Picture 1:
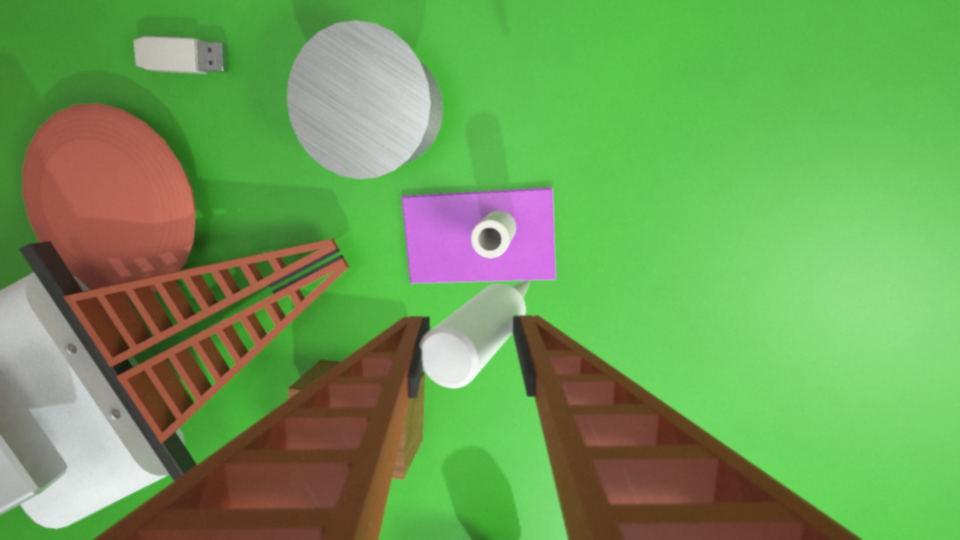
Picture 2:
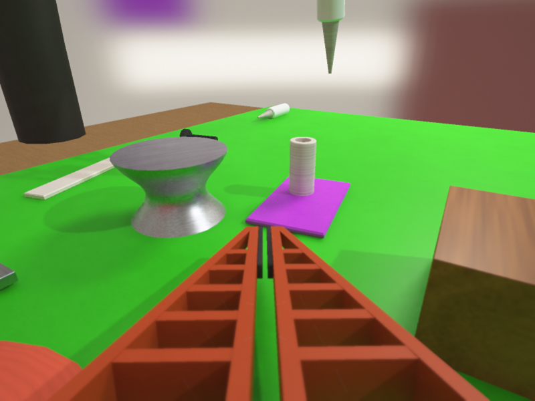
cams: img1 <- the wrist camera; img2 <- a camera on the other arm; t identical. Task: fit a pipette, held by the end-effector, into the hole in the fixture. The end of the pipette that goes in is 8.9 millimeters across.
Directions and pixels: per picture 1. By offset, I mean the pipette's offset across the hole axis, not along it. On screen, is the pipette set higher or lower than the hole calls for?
lower
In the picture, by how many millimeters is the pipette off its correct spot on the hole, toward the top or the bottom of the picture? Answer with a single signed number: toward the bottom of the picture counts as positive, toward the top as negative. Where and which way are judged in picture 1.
+8.0 mm
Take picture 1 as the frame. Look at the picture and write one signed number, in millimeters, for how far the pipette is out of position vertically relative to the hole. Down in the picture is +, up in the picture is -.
+8.0 mm
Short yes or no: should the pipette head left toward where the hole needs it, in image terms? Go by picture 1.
Yes
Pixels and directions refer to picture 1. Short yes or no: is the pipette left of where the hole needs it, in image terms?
No
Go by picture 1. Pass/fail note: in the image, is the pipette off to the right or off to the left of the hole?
Off to the right
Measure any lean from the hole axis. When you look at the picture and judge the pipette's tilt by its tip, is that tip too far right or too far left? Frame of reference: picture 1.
The tip is too far right.
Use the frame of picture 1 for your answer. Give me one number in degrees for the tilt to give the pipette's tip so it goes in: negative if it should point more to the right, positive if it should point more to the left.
+11°
